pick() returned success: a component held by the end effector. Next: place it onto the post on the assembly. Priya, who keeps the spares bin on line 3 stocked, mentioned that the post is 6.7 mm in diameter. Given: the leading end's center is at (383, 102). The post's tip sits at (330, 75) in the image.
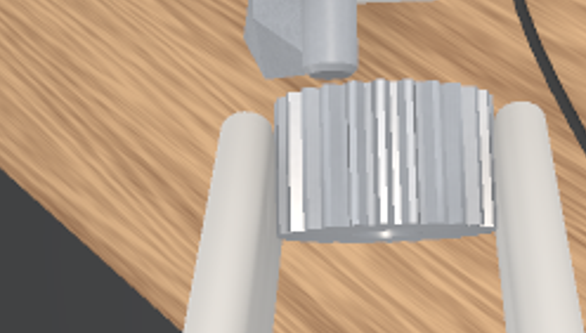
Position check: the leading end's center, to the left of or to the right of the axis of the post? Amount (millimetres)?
Right, 6 mm

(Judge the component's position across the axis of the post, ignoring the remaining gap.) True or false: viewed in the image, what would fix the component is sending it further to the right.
False

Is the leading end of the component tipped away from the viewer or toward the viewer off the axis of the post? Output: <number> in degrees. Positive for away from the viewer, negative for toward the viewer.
0

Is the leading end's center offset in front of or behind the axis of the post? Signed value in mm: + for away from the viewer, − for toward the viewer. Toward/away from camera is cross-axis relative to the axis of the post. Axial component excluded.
-1
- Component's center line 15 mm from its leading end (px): (387, 229)
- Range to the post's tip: 14.6 cm
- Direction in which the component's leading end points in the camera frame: [-0.04, -0.98, 0.22]
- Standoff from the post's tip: 4 mm
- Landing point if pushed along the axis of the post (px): (382, 71)
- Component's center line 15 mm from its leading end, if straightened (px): (387, 229)
